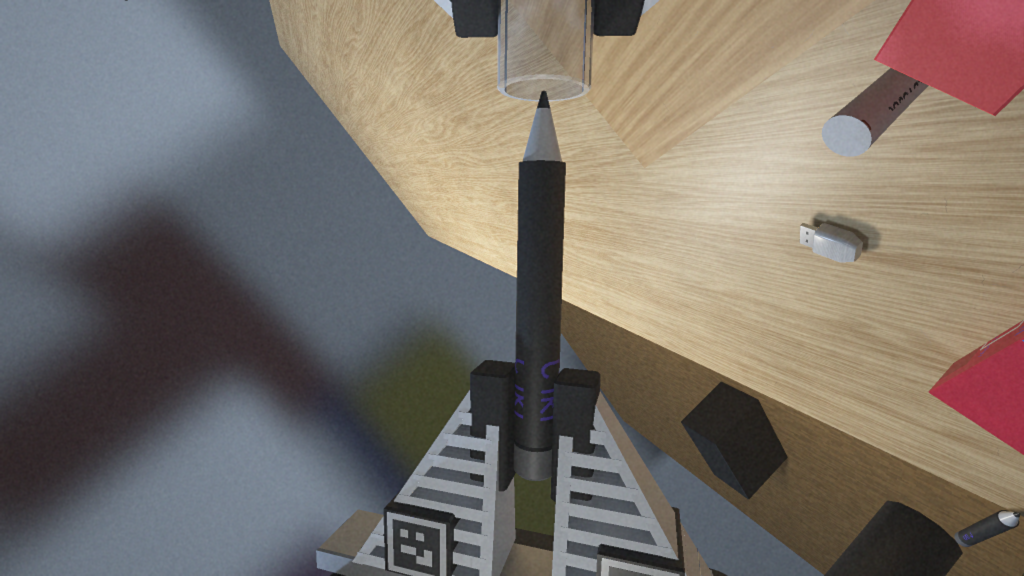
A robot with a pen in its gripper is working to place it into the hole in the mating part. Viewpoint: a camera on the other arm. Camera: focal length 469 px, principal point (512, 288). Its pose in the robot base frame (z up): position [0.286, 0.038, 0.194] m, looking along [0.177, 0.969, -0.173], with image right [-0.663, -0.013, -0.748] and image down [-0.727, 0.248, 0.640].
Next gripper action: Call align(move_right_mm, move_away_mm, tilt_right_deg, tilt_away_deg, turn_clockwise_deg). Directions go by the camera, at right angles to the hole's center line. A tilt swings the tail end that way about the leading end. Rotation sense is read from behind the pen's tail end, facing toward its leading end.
align(0.0, 0.0, 0, 0, 0)
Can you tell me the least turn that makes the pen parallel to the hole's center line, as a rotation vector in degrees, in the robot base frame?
[0, 0, 0]
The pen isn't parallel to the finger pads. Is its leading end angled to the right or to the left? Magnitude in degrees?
0°
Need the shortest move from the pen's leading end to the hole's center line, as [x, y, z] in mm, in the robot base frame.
[0.0, 0.0, 0.0]
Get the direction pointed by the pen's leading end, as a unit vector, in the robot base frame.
[0.68, -0.39, -0.62]
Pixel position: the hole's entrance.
(543, 90)
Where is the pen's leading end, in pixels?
(543, 91)
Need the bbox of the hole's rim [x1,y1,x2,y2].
[504, 79, 583, 100]
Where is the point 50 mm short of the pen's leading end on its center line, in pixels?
(538, 324)
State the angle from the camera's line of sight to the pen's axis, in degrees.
76°
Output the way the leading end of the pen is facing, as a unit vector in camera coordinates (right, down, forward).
[0.01, -0.99, -0.15]
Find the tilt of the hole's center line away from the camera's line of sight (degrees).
76°
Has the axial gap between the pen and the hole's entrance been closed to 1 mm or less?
Yes
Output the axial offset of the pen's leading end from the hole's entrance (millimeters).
0 mm
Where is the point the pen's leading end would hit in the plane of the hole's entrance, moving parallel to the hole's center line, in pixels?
(543, 90)
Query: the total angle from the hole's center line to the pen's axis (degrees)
0°
